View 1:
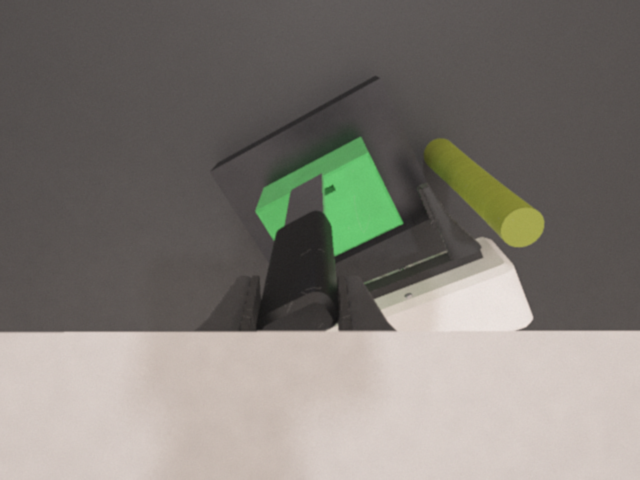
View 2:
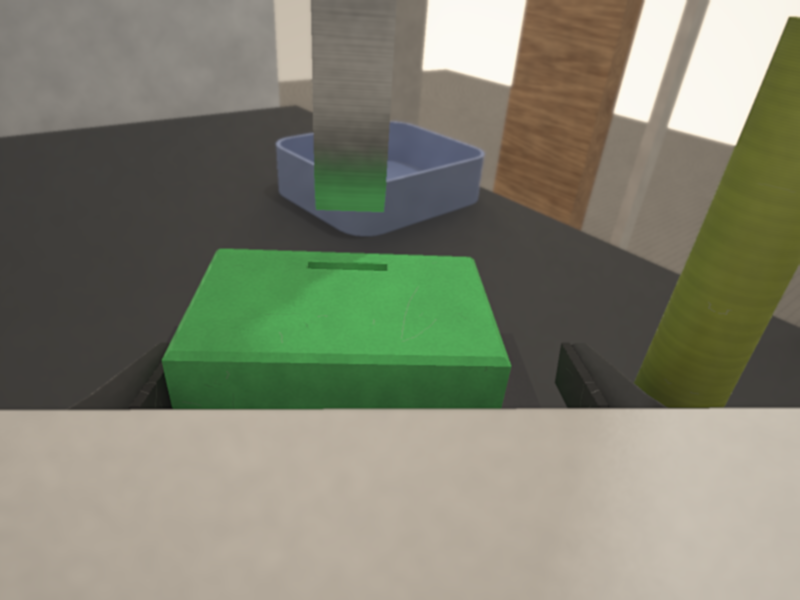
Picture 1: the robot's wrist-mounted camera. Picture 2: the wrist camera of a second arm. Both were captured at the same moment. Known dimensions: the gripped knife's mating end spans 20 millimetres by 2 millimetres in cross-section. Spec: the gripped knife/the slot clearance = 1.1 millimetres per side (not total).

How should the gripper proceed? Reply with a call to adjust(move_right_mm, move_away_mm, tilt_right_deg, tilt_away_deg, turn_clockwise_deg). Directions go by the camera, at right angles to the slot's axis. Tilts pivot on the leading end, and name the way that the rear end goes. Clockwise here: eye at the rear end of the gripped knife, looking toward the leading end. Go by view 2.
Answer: adjust(-0.4, -13.1, 0, 0, 1)
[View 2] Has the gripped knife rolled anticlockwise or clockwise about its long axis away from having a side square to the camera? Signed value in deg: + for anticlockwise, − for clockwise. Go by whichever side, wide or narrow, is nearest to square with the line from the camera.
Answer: 0
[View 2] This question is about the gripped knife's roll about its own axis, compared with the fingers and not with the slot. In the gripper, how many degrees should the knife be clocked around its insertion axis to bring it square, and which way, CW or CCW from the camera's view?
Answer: 30° CW
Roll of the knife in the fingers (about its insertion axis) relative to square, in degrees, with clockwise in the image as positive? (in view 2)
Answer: -30°
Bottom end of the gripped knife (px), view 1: [307, 182]
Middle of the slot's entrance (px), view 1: [317, 195]
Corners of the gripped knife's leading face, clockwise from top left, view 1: [291, 189], [321, 172], [322, 174], [292, 191]
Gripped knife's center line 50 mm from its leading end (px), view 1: [304, 213]
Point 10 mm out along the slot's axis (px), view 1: [317, 201]
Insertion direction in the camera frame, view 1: [-0.01, -0.40, 0.92]
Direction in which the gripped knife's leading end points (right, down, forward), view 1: [-0.01, -0.40, 0.92]
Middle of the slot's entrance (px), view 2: [347, 265]
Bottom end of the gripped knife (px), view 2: [350, 210]
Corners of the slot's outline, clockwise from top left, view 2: [308, 260], [387, 263], [387, 270], [307, 268]
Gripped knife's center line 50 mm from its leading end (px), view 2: [353, 15]
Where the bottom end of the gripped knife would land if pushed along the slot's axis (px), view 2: [349, 244]
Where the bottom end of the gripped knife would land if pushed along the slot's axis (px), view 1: [307, 176]
